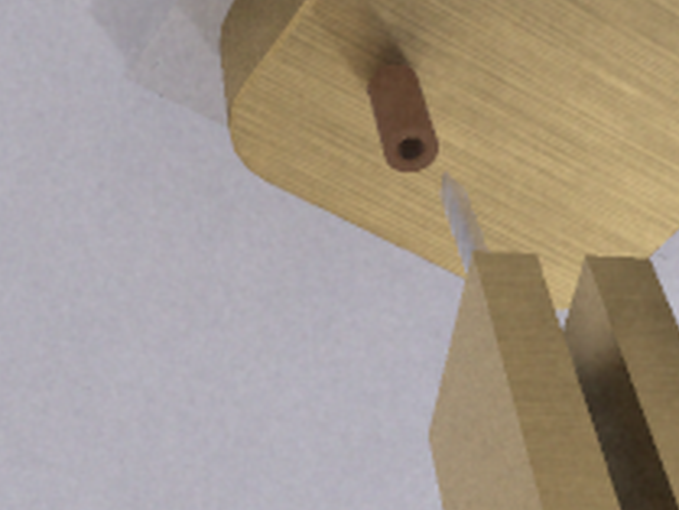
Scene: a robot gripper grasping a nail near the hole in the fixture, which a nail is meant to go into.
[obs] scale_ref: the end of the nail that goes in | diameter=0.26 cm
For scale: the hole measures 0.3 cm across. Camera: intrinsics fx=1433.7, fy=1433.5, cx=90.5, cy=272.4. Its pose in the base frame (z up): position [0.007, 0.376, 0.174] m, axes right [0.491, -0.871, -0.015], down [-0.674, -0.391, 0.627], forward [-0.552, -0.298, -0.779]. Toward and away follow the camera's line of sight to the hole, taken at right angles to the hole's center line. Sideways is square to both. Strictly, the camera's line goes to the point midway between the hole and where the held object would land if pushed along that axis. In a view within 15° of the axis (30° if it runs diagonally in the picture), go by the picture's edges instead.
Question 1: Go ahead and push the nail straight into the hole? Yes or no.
No. Shift the nail 0.27 cm left and 0.39 cm away from the camera. Then guide it straight in.
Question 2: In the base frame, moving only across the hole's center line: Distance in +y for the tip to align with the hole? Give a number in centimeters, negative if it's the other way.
-0.13
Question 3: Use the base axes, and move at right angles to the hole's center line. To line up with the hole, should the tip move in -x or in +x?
-x
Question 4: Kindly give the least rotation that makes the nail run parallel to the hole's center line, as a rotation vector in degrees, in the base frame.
[-1, -1, 0]
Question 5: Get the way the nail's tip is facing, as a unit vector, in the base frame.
[-0.01, 0.03, -1.00]
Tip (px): [445, 172]
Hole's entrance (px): [411, 150]
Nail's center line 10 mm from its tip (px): [466, 230]
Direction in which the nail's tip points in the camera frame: [-0.01, -0.63, 0.78]
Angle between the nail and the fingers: 3°
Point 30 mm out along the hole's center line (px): [461, 326]
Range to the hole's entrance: 16.5 cm
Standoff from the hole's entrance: 1.10 cm
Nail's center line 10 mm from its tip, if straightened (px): [463, 230]
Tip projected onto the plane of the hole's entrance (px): [427, 115]
